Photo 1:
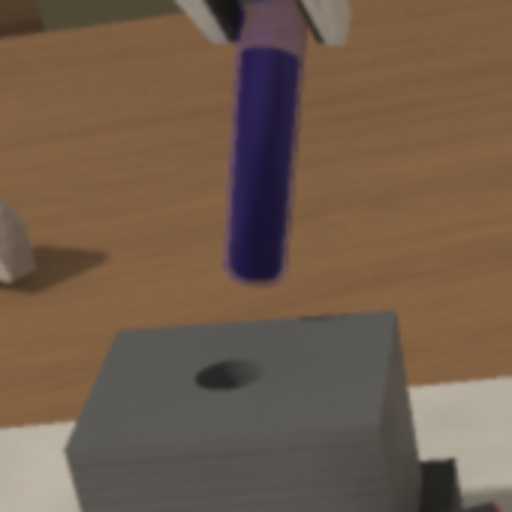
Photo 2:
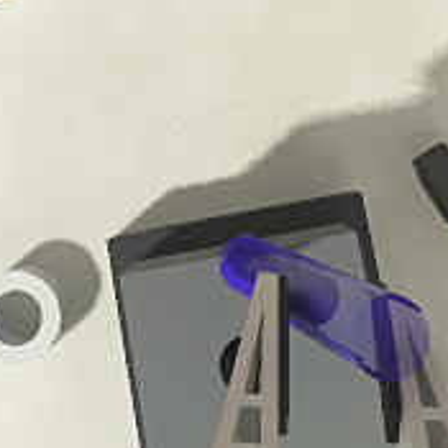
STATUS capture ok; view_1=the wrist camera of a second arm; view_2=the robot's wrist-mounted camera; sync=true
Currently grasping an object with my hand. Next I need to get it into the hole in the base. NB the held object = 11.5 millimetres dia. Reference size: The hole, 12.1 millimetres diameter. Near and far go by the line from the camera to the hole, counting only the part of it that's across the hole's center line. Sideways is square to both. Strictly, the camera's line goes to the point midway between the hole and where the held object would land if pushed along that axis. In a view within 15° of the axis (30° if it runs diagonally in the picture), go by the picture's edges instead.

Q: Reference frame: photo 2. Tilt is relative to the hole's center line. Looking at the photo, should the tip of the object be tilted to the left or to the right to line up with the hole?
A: To the right.
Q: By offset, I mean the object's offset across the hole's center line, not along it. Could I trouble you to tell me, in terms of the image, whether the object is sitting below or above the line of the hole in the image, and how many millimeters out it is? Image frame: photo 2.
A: Above, 22 mm
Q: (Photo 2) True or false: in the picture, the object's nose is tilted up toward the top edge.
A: True
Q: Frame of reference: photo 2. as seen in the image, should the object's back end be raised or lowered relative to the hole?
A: it should be raised.
